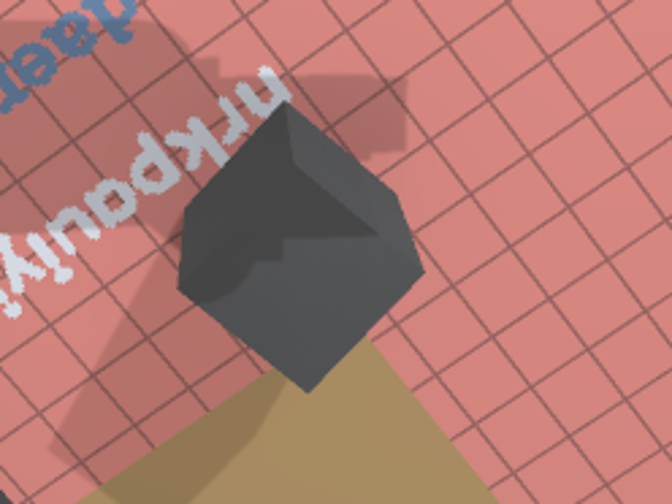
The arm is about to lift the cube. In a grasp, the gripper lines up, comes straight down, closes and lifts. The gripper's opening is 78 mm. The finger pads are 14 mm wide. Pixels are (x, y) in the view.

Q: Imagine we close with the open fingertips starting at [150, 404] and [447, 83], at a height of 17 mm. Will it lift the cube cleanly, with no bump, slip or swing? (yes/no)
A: yes
